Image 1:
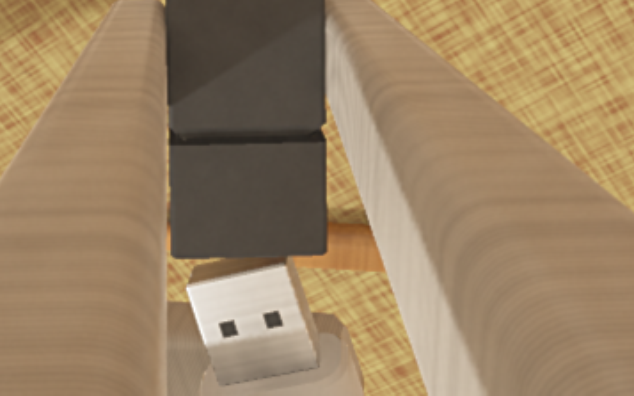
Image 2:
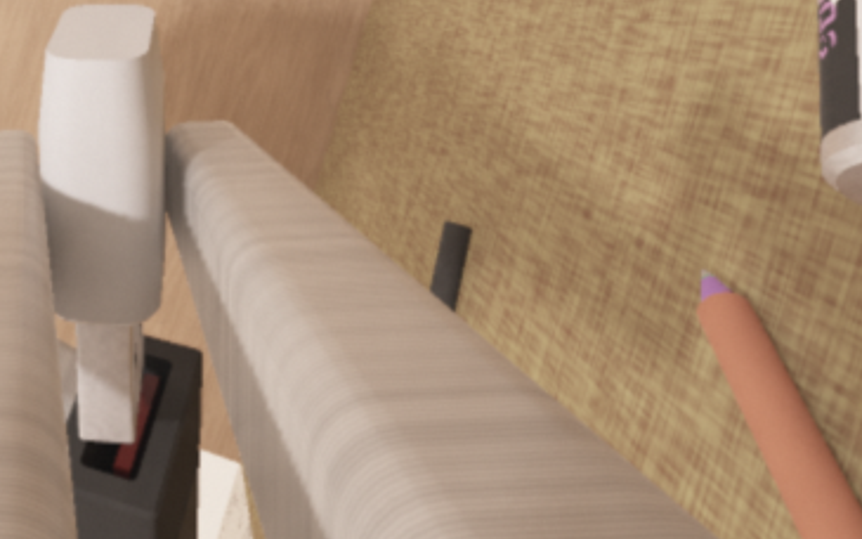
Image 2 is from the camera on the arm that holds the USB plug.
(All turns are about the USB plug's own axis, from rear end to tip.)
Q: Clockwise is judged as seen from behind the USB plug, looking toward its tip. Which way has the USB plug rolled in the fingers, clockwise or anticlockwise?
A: Clockwise
